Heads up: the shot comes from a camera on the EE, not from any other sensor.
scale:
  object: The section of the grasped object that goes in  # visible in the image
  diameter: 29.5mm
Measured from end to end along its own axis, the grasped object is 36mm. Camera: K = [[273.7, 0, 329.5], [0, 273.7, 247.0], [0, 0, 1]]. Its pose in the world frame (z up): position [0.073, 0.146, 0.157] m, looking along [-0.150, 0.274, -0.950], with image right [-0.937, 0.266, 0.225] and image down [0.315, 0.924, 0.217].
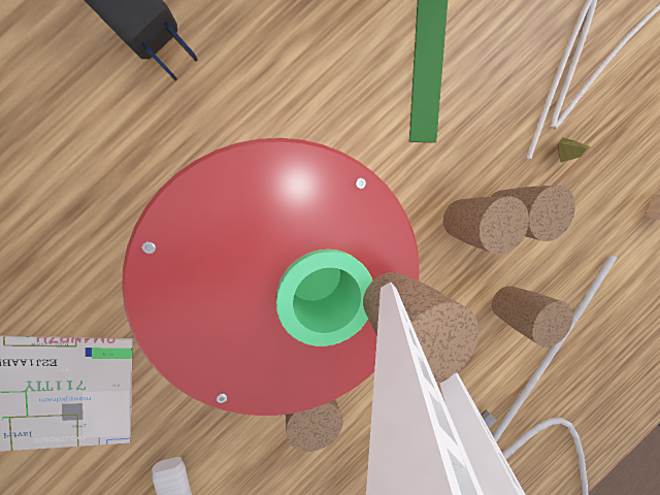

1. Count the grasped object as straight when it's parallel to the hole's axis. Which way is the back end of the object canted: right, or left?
It's canted right.

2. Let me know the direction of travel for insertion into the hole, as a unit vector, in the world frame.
[0.00, 0.00, -1.00]

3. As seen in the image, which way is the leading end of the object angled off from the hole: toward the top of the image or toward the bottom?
top

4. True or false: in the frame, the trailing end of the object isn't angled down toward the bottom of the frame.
False

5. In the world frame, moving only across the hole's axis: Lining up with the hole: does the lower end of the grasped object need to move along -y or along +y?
-y

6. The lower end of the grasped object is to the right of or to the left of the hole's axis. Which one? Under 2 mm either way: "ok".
right

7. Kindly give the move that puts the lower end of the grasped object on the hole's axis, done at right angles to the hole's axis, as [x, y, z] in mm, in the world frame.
[26.3, -7.7, 0.0]
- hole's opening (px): (327, 301)
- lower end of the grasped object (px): (388, 298)
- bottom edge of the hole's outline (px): (328, 332)
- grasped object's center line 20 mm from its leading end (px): (413, 321)
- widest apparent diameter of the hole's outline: 70 px
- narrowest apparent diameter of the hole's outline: 63 px
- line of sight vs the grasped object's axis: 38 deg
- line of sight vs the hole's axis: 27 deg
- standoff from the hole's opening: 2 mm
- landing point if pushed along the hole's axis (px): (386, 295)
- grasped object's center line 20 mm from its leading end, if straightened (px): (411, 318)
